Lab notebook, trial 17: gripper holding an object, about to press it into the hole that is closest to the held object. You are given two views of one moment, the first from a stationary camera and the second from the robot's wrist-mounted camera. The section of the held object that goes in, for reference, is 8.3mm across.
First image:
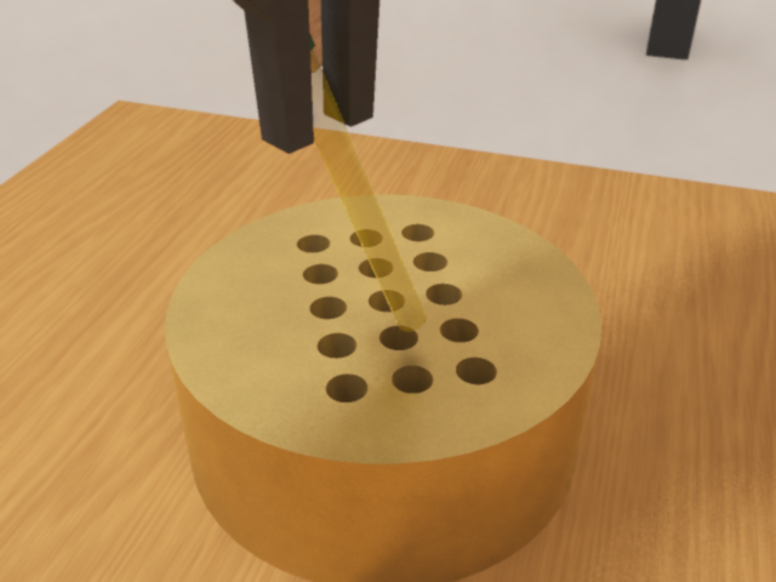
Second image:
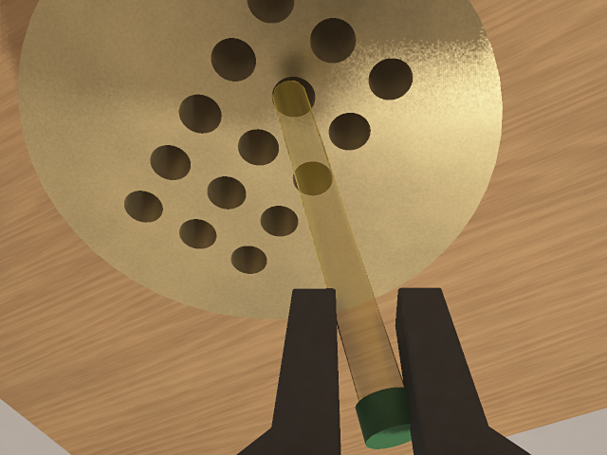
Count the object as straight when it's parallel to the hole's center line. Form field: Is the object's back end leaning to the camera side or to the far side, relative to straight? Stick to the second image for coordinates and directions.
The back end leans 14° to the far side.
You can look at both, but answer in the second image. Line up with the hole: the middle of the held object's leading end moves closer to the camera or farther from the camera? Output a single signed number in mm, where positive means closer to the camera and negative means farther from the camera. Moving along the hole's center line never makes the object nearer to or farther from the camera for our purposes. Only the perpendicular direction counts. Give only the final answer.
-5
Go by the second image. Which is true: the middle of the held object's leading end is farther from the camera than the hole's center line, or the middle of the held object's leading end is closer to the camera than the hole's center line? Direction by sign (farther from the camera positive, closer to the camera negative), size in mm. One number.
-5
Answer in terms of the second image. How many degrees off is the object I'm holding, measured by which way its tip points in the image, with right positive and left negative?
-15°
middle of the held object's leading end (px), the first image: [413, 322]
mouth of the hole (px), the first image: [398, 337]
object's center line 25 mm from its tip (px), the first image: [382, 251]
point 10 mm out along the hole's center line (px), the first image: [399, 310]
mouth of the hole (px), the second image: [293, 97]
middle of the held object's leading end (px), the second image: [288, 92]
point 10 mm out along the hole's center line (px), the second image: [292, 114]
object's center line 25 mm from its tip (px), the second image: [310, 164]
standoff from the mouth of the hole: 8 mm
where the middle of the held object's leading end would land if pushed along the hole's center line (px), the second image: [289, 80]
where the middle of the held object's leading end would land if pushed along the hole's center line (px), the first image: [412, 343]
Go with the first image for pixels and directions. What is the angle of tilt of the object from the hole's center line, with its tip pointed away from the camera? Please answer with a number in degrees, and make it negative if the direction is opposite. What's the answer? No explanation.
-1
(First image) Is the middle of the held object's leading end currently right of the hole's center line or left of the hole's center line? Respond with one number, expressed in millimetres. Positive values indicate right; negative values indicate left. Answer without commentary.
+4
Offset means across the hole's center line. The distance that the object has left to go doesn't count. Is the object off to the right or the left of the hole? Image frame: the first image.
It's off to the right.
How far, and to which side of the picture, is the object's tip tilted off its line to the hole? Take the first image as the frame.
20° to the right
